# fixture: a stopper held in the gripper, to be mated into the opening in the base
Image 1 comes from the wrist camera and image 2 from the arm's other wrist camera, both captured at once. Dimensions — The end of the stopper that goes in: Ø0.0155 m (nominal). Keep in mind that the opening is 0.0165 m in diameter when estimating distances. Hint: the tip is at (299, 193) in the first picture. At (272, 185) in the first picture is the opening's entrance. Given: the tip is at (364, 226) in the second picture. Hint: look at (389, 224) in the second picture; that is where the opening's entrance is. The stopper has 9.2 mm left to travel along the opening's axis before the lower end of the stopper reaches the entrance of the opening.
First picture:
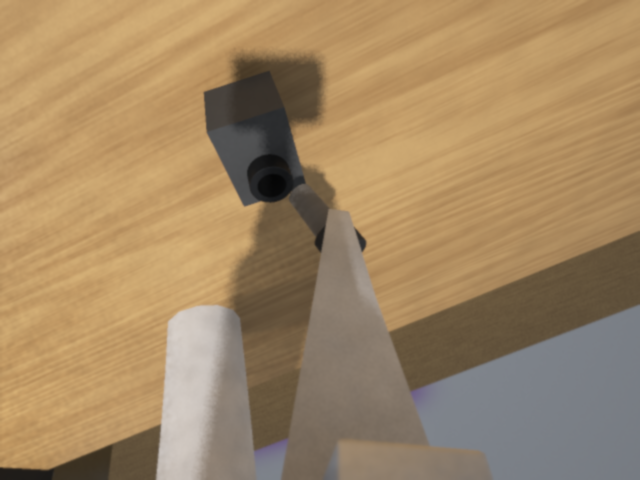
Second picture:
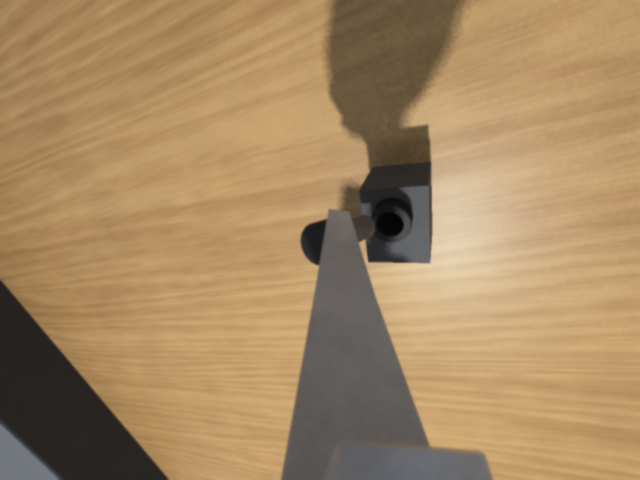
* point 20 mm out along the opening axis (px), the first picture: (278, 209)
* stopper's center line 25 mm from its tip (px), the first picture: (325, 225)
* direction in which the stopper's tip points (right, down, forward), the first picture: [-0.56, -0.72, 0.41]
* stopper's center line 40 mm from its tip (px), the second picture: (324, 241)
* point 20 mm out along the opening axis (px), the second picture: (385, 240)
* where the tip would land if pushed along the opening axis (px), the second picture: (367, 219)
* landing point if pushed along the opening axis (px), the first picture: (296, 183)
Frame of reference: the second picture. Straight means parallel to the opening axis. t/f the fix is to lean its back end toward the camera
false
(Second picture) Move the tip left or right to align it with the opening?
right
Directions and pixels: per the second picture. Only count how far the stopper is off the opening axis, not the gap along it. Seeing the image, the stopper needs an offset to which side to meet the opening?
The right
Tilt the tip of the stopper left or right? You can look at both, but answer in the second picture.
Left
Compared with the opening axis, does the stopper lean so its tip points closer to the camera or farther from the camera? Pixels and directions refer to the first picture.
closer
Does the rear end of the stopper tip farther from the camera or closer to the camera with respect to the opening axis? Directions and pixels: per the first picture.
farther
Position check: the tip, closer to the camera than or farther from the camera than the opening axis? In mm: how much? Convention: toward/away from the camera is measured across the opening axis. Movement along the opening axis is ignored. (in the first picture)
farther, 3.3 mm
